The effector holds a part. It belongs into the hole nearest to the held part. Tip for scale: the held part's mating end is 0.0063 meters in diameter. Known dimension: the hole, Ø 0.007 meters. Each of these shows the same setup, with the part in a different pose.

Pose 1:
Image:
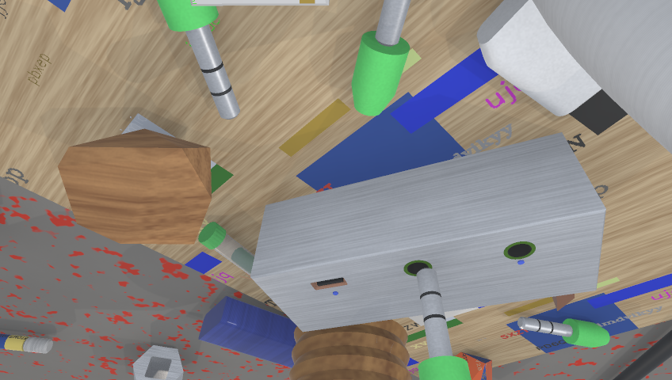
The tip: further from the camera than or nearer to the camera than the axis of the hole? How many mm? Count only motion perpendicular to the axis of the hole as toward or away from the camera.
Nearer, 0.8 mm

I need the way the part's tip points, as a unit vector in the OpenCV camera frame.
[0.01, -0.70, 0.71]

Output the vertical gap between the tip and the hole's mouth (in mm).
2.1 mm

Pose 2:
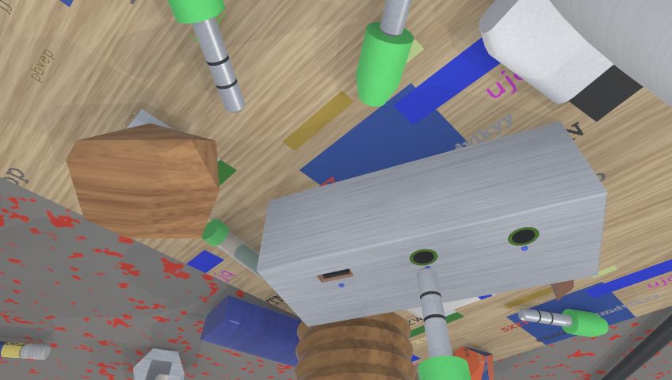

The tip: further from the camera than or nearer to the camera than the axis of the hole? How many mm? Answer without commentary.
0.0 mm

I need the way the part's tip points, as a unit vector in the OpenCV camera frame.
[0.01, -0.70, 0.71]

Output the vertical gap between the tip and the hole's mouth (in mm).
5.6 mm

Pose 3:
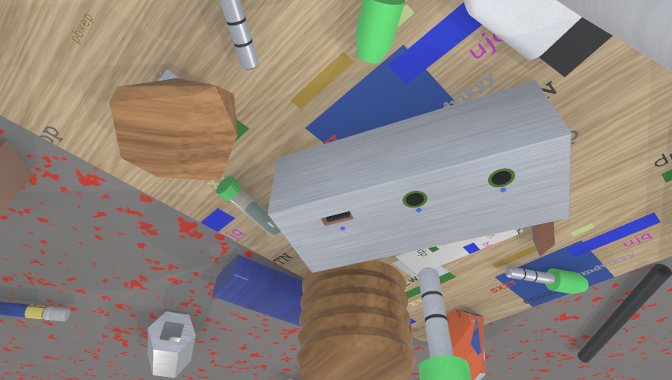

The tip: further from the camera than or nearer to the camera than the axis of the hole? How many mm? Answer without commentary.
Further, 0.1 mm

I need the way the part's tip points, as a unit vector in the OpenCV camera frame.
[0.02, -0.71, 0.71]

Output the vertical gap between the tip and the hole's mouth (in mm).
32.0 mm

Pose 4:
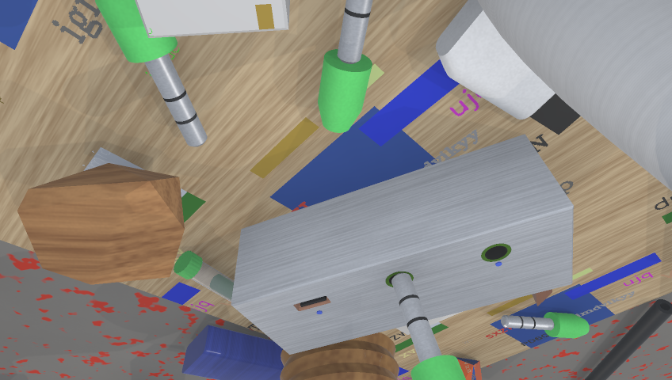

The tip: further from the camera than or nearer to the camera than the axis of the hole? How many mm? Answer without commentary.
Nearer, 2.1 mm

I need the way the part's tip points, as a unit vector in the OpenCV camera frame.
[-0.19, -0.66, 0.73]

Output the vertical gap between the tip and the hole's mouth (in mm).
0.4 mm
